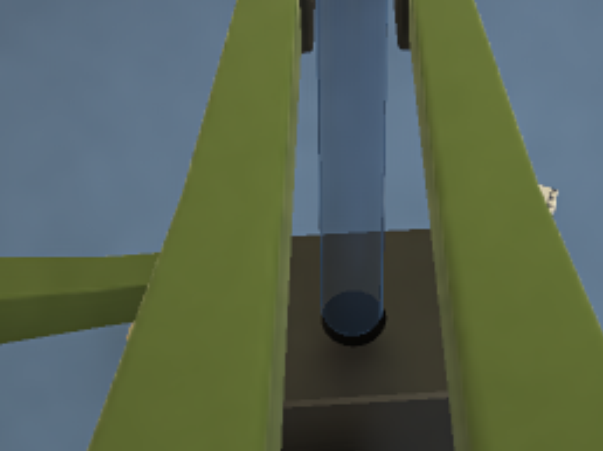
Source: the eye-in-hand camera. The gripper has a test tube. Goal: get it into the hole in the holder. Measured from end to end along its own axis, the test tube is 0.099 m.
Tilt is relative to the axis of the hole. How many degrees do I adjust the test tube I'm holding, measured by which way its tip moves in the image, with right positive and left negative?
2°

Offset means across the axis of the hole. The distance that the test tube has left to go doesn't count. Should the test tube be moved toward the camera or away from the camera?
away from the camera
